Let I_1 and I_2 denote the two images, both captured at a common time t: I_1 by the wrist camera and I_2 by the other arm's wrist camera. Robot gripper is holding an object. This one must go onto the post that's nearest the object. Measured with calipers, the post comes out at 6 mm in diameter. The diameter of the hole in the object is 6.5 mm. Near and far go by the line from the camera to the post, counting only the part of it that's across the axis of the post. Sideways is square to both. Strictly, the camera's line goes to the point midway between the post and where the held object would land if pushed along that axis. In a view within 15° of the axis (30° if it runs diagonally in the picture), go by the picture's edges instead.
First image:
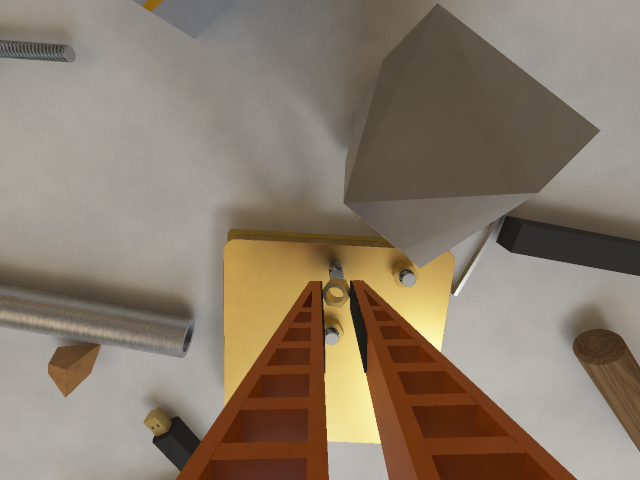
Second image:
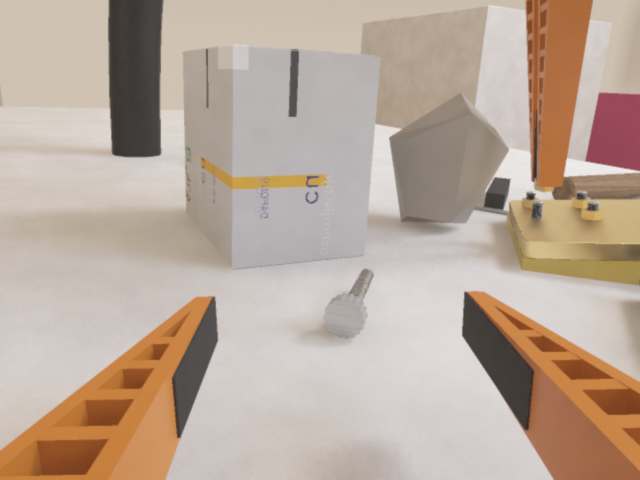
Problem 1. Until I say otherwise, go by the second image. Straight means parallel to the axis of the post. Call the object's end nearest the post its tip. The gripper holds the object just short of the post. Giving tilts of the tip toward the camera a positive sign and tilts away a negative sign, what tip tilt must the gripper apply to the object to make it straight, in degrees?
+15°

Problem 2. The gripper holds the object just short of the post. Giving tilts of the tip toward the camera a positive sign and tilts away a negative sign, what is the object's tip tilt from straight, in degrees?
-15°

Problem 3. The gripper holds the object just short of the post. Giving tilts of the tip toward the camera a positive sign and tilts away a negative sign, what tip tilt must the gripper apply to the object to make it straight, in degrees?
+15°

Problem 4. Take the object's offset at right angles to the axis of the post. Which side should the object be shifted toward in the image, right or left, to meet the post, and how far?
Left, 2.6 mm

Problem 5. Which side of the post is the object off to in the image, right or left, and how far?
Right, 2.6 mm

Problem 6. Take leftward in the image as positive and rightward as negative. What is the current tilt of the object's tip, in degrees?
7°

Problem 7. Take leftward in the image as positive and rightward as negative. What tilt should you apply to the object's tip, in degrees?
-7°
